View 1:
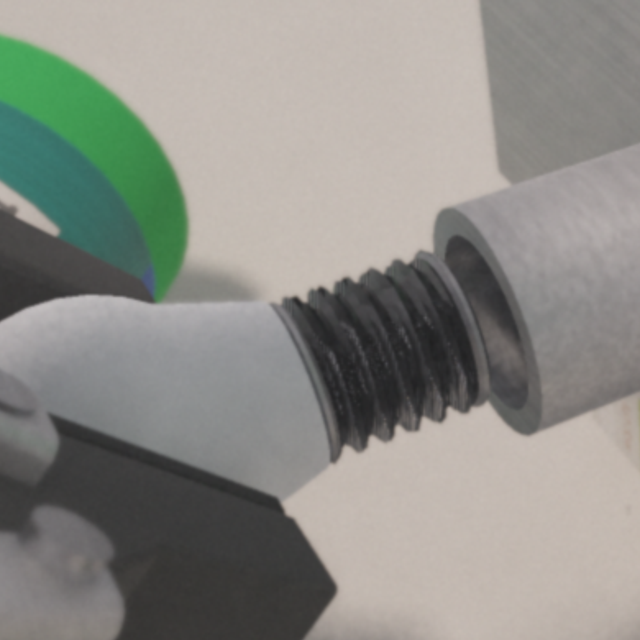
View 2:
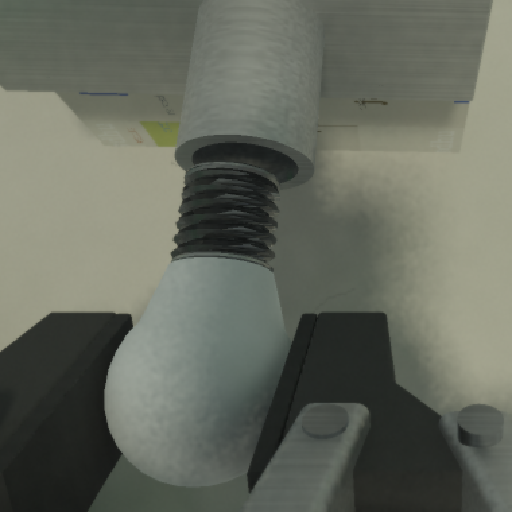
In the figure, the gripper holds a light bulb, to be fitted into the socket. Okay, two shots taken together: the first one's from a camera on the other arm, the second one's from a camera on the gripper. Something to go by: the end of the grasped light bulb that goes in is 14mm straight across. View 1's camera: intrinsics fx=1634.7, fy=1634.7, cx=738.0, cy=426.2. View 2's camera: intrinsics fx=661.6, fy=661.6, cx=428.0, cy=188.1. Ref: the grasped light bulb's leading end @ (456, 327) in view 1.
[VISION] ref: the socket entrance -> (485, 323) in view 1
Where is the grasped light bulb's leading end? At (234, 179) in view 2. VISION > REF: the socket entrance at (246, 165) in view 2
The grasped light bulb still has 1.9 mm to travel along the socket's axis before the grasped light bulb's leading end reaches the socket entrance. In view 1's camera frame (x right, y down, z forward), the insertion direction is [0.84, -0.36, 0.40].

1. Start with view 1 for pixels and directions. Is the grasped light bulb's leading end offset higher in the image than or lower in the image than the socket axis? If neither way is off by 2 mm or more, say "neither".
neither
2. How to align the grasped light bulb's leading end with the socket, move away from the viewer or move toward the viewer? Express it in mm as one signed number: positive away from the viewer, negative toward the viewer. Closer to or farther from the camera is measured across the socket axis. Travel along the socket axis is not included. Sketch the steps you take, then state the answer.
View 1: leading end at (456, 327), socket at (485, 323)
View 2: leading end at (234, 179), socket at (246, 165)
Let g be the gap along the axis, d the offset away from view 1's camera, and s the offset downward in view 1
s ≈ -0.5 mm
In view 1 it looks 2.3 mm out along the axis: 0.96 g + 0.29 d = 2.3
In view 2 it looks -1.4 mm across the axis (right is positive): -0.59 d + 0.81 s = -1.4
Solving: g = 1.9 mm, d = 1.7 mm
Answer: -1.7
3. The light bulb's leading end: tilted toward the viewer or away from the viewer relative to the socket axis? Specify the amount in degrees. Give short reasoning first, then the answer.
If it were straight, the light bulb would be seen about 74° from end-on
It's seen about 74° from end-on
Its back end leans 74 - 74 = 0°
Answer: 0°
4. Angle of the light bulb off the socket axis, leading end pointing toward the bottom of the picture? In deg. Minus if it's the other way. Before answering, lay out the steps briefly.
Leading end at (456, 327)
20 mm back along its center line: (219, 412)
If it were straight, that would be at (219, 414)
The difference has a component of 1.7 px toward the top of the picture
At about 13.08 px/mm, that's 1.7 / 13.08 = 0.1 mm
Its back end leans asin(0.1 / 20) = 0° that way
Answer: 0
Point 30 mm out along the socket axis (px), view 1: (118, 457)
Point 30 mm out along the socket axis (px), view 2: (220, 377)
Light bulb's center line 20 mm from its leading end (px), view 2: (216, 315)
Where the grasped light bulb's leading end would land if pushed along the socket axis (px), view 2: (235, 167)
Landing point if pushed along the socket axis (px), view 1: (477, 320)
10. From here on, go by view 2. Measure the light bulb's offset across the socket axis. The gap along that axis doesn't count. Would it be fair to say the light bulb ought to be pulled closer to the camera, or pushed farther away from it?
pulled
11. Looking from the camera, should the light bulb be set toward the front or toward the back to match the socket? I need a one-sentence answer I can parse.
It should be set toward the front.
